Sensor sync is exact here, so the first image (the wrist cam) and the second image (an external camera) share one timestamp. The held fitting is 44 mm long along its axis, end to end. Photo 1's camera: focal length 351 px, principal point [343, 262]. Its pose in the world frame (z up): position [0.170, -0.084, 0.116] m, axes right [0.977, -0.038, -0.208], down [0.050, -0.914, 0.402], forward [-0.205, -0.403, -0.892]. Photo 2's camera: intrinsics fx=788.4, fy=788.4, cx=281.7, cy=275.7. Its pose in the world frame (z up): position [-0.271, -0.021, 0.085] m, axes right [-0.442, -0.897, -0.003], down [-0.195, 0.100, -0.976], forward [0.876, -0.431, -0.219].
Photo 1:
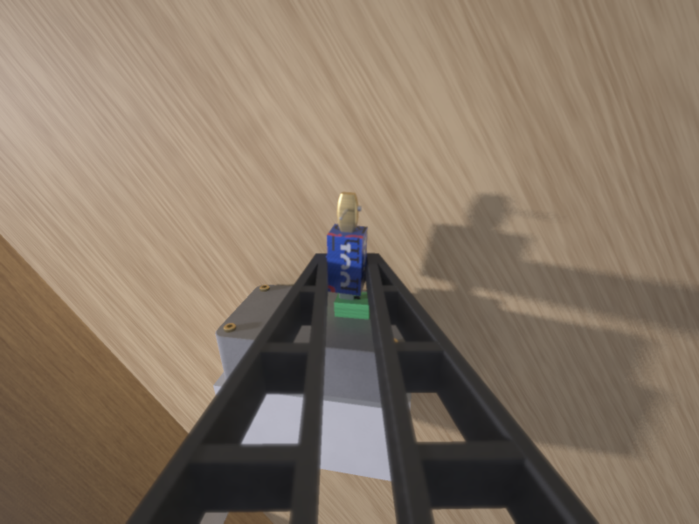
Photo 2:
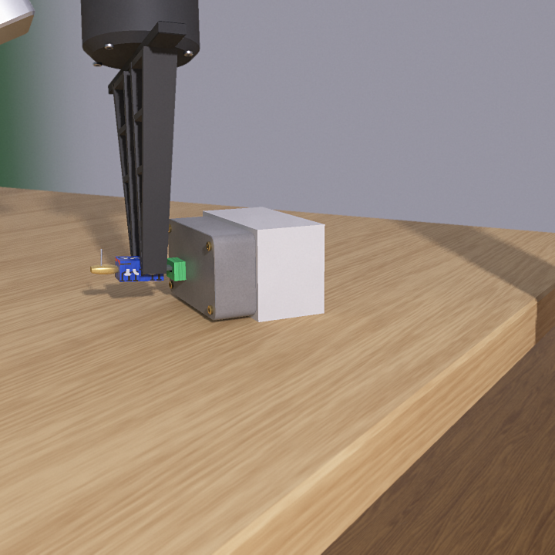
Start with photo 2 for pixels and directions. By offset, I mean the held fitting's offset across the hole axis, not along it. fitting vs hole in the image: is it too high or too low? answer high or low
high
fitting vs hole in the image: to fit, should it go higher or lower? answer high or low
low
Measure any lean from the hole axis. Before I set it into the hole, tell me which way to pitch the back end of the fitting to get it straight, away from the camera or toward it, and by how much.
Toward the camera by 2°
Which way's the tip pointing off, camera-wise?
Toward the camera.
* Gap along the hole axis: 0.4 mm
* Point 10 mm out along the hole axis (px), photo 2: [153, 271]
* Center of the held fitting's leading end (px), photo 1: [347, 298]
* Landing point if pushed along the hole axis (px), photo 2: [171, 267]
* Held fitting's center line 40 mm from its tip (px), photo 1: [348, 204]
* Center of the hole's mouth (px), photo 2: [170, 269]
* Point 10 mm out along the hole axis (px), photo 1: [352, 275]
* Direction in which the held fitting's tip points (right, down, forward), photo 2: [0.92, -0.03, 0.39]
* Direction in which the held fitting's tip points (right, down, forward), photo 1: [0.00, 0.88, 0.47]
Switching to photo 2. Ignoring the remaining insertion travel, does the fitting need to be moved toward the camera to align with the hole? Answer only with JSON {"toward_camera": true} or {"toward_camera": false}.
{"toward_camera": false}
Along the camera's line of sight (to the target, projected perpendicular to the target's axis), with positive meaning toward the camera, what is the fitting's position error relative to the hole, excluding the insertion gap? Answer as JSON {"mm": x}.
{"mm": 2.6}
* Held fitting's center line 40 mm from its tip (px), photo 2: [98, 269]
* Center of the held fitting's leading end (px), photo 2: [170, 267]
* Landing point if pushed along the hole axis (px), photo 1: [347, 298]
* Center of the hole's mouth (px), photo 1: [353, 297]
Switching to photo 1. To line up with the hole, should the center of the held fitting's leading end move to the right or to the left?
Right
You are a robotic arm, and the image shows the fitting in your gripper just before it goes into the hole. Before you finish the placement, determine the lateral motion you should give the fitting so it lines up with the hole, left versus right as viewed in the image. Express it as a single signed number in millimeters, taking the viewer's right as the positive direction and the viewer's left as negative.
+2.6 mm
